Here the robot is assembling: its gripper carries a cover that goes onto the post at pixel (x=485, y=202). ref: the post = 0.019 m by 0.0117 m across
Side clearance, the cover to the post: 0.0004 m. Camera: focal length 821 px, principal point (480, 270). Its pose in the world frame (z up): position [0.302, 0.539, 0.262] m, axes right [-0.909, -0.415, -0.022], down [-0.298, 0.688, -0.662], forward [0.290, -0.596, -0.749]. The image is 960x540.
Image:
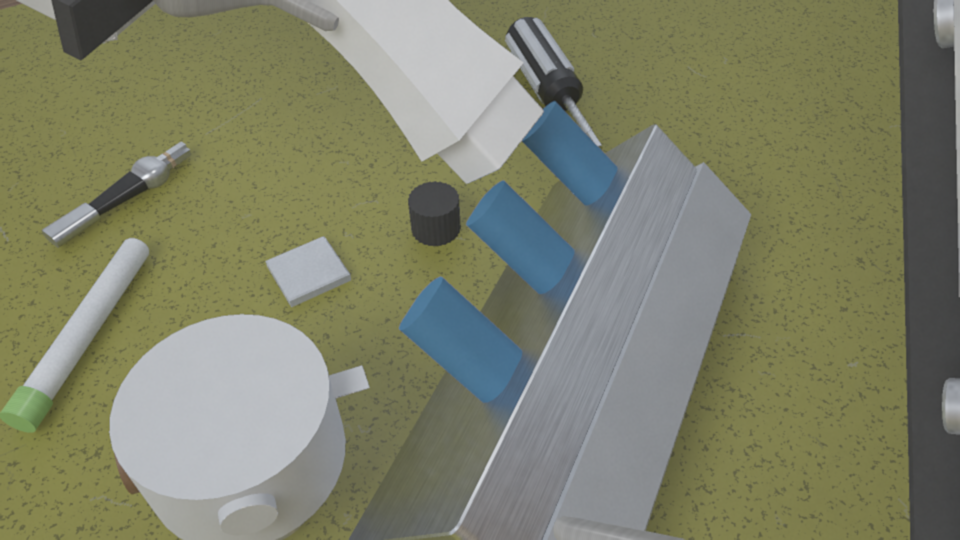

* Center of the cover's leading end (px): (505, 148)
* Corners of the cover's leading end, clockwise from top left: (510, 128), (545, 110), (499, 169), (465, 185)
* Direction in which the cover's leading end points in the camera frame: [0.67, 0.68, 0.30]
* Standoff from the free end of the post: 5.5 mm
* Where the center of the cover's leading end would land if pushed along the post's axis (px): (517, 160)
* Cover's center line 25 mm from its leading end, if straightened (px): (445, 88)
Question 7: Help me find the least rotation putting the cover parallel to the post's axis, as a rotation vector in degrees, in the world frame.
[0, 3, 0]
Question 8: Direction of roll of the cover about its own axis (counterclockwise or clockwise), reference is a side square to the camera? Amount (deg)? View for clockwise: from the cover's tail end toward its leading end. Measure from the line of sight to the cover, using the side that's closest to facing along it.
35 degrees counterclockwise
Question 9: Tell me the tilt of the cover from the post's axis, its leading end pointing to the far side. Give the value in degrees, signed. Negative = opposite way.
1
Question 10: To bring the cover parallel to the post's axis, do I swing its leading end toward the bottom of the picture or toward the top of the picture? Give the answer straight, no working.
Up
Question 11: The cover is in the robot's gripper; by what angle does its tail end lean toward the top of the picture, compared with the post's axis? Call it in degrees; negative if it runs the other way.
2
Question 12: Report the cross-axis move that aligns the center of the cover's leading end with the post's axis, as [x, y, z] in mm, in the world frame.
[2.9, 17.4, -3.4]
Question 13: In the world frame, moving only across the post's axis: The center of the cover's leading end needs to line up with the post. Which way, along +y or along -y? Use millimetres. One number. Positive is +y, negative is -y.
17.4
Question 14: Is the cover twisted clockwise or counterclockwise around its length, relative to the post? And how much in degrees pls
11 degrees clockwise
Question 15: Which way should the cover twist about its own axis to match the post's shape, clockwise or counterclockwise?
Counterclockwise
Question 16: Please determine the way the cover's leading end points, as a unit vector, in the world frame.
[-0.73, 0.01, -0.69]
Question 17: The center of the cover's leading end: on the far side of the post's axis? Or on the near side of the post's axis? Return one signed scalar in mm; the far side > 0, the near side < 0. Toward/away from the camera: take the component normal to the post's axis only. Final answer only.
8.9
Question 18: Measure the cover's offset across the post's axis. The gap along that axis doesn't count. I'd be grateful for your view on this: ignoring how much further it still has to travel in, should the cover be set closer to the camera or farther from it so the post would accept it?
closer
